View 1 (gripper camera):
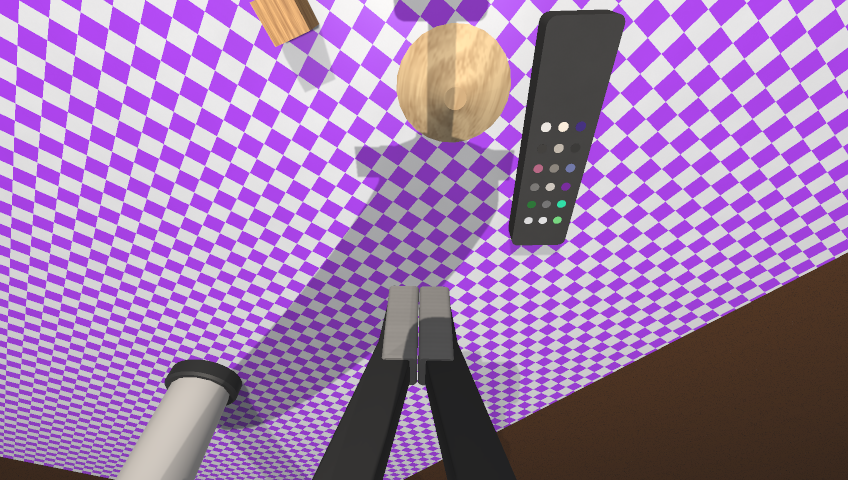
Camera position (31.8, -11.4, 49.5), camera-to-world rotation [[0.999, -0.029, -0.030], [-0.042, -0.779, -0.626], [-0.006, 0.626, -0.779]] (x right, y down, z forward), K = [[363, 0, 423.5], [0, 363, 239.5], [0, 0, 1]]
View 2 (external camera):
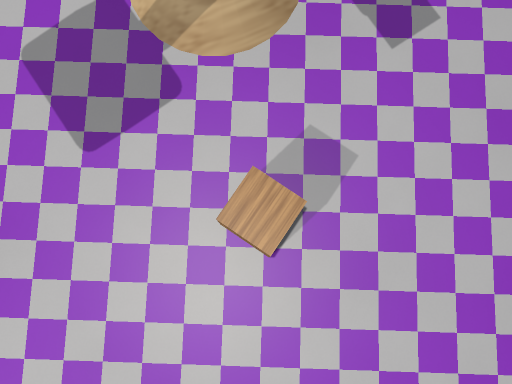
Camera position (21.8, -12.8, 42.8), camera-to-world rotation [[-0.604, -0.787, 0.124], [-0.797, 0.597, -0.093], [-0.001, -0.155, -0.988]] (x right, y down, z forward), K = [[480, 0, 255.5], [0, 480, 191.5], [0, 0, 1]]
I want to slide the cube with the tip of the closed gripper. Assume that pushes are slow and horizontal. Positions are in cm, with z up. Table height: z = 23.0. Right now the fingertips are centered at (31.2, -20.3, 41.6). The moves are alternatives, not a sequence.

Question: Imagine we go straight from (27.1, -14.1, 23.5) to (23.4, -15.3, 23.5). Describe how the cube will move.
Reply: It slides, and turns clockwise by about 65° (seen from above).

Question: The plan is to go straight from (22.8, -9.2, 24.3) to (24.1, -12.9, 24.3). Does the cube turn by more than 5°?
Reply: Yes.
